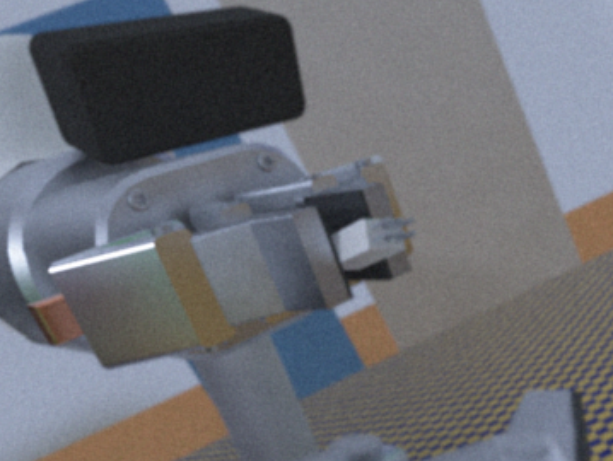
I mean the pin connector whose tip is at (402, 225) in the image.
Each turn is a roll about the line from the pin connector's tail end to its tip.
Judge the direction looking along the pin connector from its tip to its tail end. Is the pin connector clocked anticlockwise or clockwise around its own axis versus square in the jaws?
clockwise
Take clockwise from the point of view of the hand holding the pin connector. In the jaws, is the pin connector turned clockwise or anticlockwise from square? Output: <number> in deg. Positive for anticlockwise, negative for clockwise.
20
